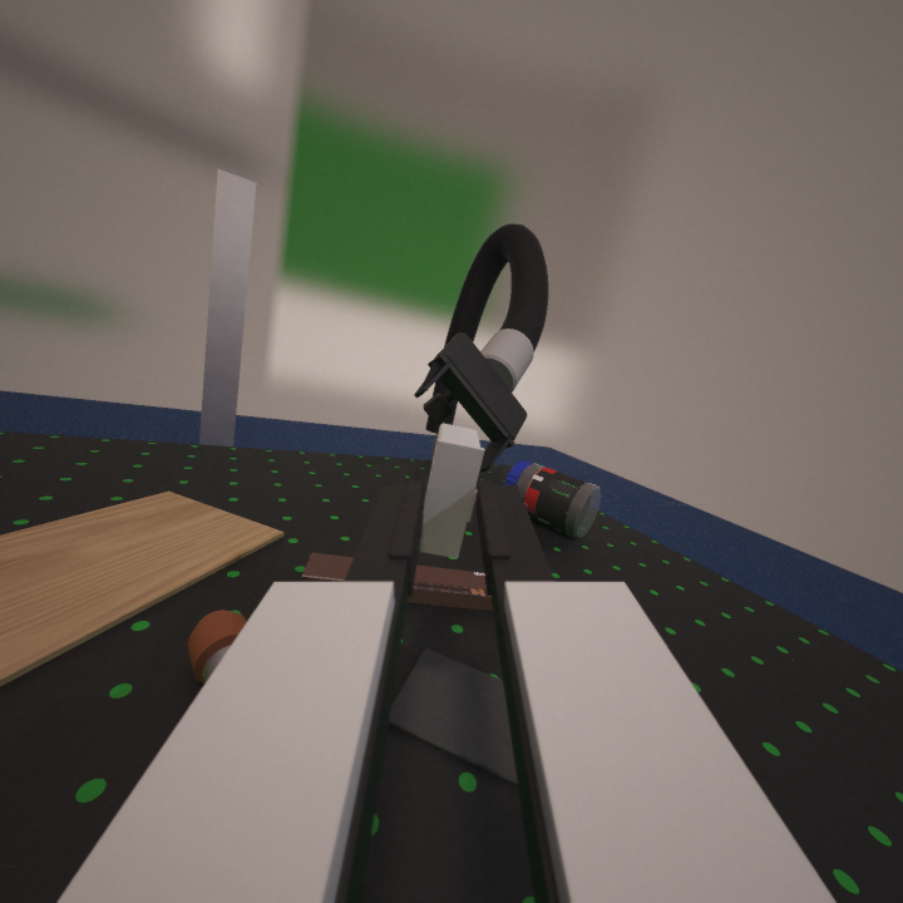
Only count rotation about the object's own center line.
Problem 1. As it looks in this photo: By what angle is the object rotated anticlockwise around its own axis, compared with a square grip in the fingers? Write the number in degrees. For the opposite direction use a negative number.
-11.8
